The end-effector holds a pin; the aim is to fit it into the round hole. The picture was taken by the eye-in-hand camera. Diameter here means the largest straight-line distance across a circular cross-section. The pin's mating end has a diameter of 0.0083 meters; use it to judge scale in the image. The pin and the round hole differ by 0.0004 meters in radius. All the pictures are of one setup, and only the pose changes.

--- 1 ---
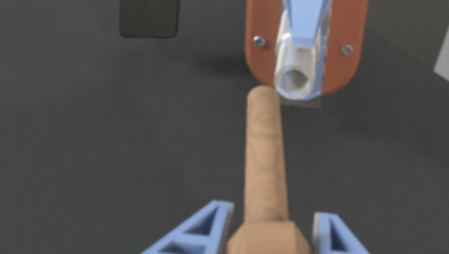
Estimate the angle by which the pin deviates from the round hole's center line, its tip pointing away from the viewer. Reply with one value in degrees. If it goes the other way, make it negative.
-1
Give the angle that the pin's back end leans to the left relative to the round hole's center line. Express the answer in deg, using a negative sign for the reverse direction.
-8
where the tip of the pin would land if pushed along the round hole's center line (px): [272, 56]

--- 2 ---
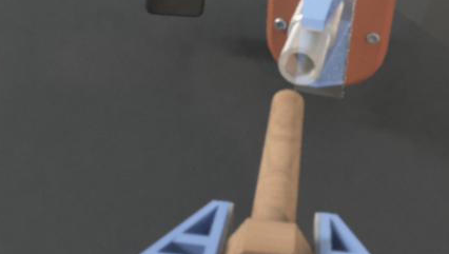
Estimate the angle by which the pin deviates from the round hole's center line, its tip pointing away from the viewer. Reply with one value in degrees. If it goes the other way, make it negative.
3
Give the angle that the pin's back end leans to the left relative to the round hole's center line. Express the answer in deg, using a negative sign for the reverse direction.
-7
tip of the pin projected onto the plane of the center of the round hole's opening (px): [298, 72]

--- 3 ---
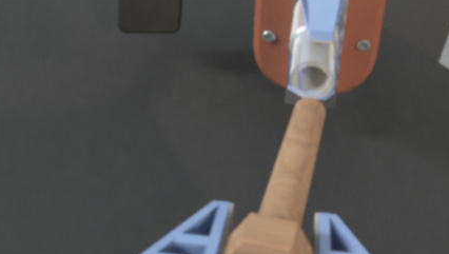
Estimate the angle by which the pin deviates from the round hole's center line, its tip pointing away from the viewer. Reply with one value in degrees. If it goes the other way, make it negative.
3
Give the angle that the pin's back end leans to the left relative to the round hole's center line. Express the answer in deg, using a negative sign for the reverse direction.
7
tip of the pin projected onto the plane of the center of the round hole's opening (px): [311, 89]

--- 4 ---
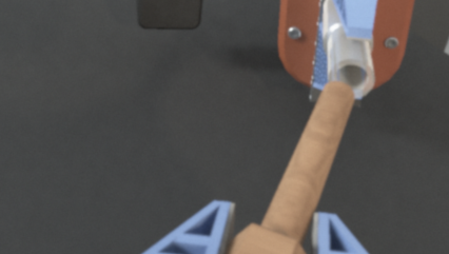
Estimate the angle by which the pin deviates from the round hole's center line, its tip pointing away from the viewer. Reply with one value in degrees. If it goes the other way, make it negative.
-5
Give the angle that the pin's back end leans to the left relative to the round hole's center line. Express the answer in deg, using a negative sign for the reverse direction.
16
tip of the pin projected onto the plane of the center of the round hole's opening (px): [338, 74]

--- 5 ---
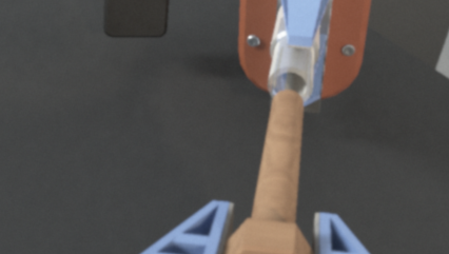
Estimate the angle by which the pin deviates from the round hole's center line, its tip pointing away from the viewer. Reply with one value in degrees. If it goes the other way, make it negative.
0
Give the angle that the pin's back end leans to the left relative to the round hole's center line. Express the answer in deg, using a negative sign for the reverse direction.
0
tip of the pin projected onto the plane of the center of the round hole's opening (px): [290, 86]

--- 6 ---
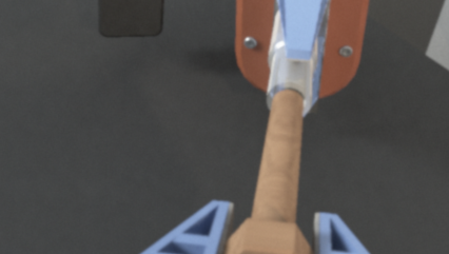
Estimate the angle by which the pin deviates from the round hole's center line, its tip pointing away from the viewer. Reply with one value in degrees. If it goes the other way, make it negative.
3
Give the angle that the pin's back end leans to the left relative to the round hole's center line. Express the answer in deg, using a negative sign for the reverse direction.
1
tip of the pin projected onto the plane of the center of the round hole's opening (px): [289, 89]

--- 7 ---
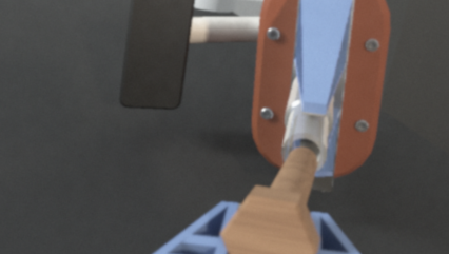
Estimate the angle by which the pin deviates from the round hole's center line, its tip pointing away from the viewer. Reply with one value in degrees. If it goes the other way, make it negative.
15
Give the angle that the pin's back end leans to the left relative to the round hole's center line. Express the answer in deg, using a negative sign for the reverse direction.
4
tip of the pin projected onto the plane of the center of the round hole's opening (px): [303, 153]
